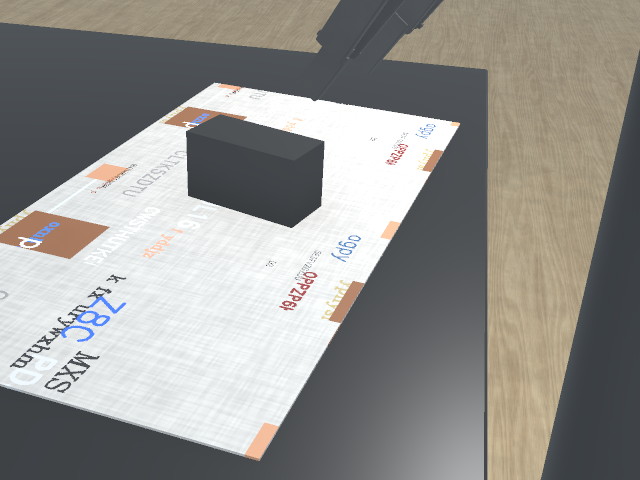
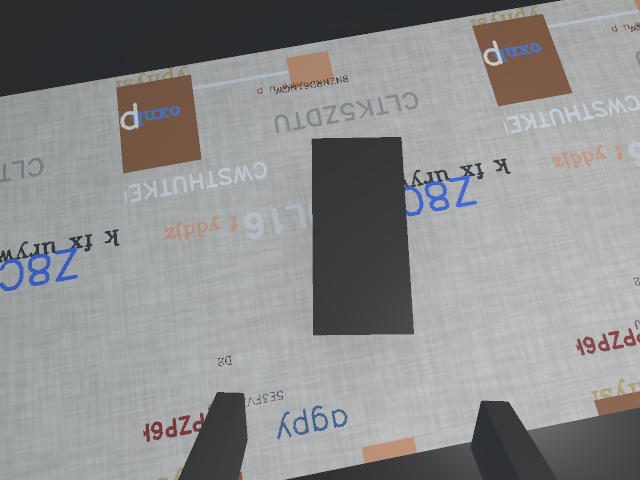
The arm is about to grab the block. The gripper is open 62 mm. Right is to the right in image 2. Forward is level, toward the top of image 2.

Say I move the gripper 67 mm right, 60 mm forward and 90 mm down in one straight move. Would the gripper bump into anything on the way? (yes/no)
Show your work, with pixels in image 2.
Path of the gripper's tip: (360, 421) to (467, 259)
Height above the table: 116 mm to 26 mm
After 81 mm, a finger hits the block at (369, 310).
Answer: yes
